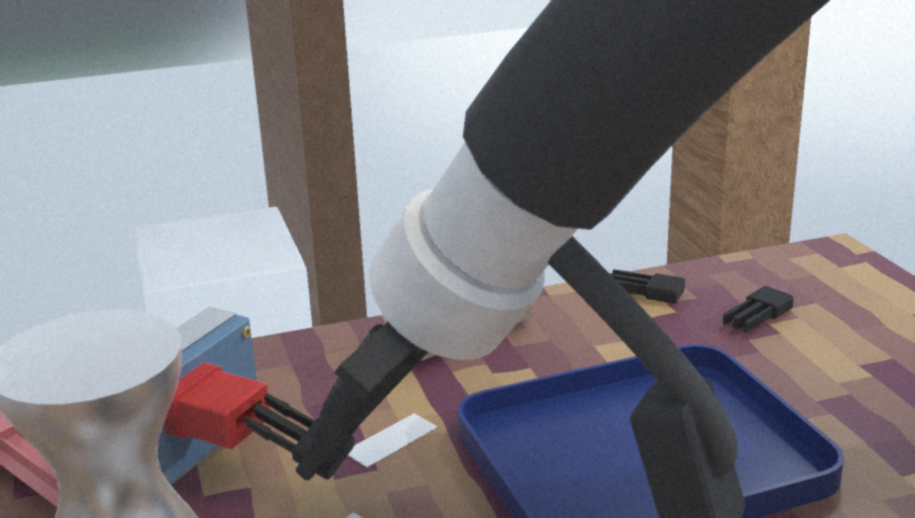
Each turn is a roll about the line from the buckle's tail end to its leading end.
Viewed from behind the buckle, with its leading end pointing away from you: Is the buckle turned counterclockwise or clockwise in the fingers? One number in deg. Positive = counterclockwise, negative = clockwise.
19

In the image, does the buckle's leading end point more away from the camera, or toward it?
away
